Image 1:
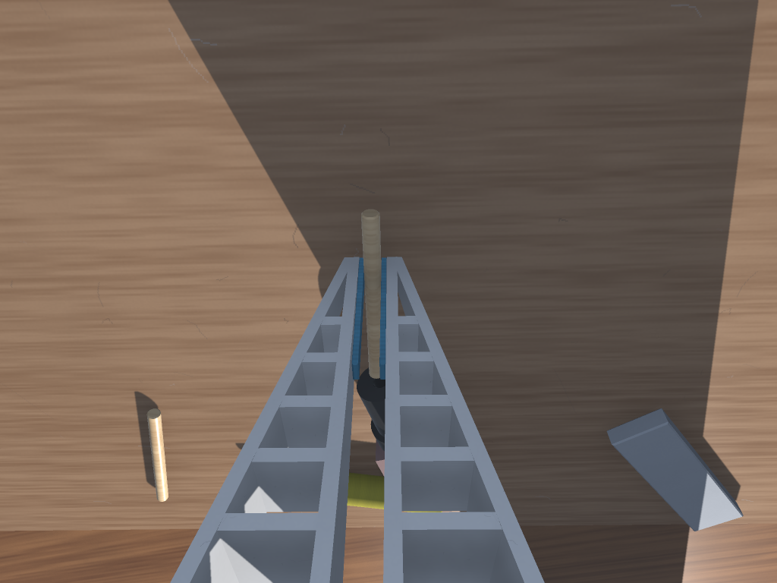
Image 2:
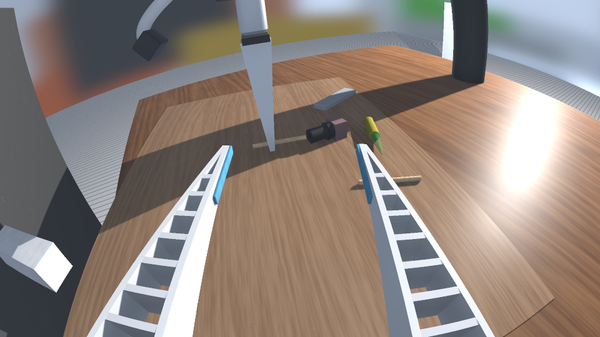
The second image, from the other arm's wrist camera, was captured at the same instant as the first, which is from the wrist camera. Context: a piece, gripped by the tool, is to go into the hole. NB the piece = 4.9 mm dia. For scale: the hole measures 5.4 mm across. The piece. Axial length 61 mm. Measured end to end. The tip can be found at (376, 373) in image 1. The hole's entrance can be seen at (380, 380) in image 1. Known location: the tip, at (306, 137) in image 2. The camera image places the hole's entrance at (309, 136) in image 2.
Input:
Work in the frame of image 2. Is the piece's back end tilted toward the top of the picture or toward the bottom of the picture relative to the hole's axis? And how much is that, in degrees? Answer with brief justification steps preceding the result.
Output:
Tip at (306, 137)
50 mm back along its center line: (262, 144)
If it were straight, that would be at (265, 150)
The difference has a component of 6.4 px toward the top of the picture
At about 0.91 px/mm, that's 6.4 / 0.91 = 7.0 mm
Its back end leans asin(7.0 / 50) = 8° that way, so its tip points toward the bottom of the picture
Answer: 8 degrees up
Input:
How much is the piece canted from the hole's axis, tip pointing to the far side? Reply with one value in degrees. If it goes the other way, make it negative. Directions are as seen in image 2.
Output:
-14
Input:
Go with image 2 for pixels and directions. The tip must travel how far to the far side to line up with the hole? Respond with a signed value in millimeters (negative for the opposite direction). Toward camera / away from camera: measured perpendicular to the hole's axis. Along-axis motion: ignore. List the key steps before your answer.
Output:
Image 2: tip at (306, 137), hole at (309, 136)
Image 1: tip at (376, 373), hole at (380, 380)
Let g be the gap along the axis, d the offset away from image 2's camera, and s the offset downward in image 2
s ≈ -0.6 mm
In image 2 it looks 4.0 mm out along the axis: 0.92 g + 0.39 d = 4.0
In image 1 it looks -0.3 mm across the axis (right is positive): 0.98 d - 0.19 s = -0.3
Solving: g = 4.5 mm, d = -0.4 mm
Answer: 0.4
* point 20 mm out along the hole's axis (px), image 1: (361, 340)
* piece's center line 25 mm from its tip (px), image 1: (374, 317)
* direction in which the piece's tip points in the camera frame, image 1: [0.01, 0.77, 0.63]
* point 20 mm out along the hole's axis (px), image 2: (293, 141)
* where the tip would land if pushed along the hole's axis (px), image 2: (309, 135)
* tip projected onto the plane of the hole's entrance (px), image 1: (380, 382)
